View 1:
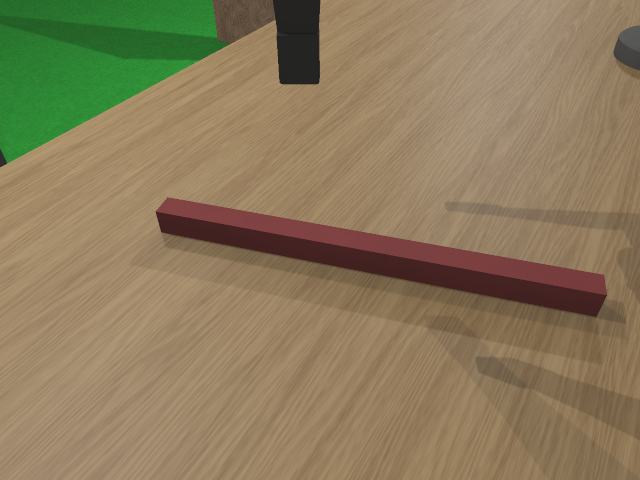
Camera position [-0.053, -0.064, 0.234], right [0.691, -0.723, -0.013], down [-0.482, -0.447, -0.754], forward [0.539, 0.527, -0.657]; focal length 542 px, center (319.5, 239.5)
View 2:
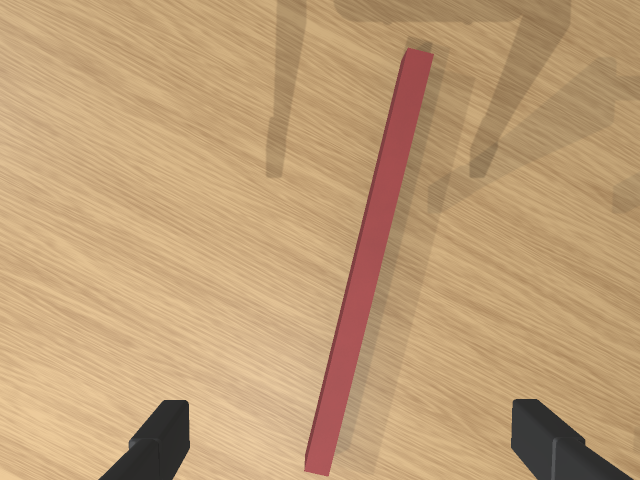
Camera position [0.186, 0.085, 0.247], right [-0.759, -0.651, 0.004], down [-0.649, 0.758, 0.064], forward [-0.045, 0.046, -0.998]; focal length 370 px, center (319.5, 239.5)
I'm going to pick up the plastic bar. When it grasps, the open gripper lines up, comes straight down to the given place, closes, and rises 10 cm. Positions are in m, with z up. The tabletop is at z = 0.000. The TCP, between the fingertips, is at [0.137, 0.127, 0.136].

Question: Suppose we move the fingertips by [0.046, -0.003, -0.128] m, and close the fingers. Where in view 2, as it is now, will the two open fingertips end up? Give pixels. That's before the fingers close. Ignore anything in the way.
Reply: [205, 266] and [359, 266]

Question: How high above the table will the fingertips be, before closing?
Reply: 0.007 m

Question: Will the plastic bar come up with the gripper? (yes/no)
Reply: no

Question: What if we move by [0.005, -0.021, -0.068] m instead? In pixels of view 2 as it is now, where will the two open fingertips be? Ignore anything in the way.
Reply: [256, 308] and [459, 308]
